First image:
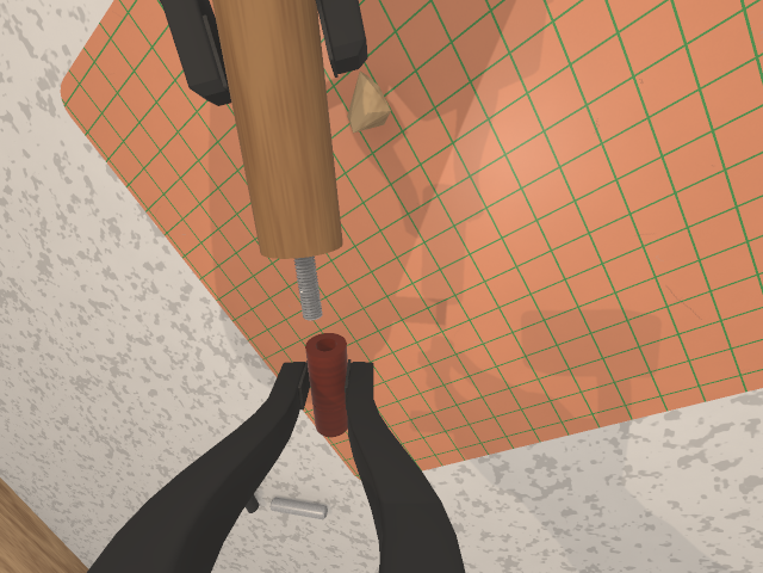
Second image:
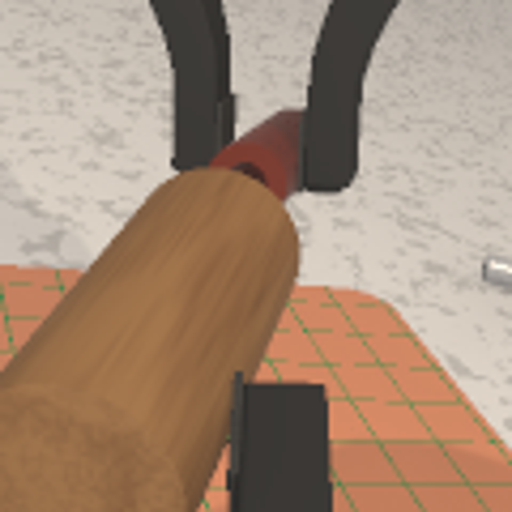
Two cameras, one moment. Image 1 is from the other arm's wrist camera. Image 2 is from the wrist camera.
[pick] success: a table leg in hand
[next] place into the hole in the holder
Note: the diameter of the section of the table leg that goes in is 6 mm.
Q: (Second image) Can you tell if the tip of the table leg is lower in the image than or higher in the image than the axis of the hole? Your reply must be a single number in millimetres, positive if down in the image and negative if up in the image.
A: -0.4

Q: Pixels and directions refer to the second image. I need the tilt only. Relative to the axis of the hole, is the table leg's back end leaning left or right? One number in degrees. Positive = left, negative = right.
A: -3

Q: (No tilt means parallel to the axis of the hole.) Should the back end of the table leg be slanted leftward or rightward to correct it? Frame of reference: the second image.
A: It should be slanted leftward.

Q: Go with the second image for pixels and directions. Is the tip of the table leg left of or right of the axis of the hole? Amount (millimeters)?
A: 3.2 mm right

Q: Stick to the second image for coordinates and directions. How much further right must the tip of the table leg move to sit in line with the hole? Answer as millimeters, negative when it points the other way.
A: -3.2

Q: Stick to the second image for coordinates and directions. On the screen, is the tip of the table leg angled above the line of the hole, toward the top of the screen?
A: Yes

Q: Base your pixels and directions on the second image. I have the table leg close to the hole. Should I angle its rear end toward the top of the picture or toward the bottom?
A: Top
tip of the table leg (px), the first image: [312, 316]
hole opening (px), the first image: [326, 344]
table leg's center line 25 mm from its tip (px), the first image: [300, 234]
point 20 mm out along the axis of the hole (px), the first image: [321, 289]
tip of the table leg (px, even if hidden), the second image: [248, 197]
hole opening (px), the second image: [246, 183]
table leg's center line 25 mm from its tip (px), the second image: [209, 260]
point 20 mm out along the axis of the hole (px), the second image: [211, 213]
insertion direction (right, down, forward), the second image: [0.23, -0.16, 0.96]
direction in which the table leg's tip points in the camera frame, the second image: [0.18, -0.25, 0.95]
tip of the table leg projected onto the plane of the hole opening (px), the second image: [265, 181]
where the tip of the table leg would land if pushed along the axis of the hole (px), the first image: [316, 345]

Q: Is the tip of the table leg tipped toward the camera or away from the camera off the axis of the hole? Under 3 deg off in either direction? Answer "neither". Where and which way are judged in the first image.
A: toward
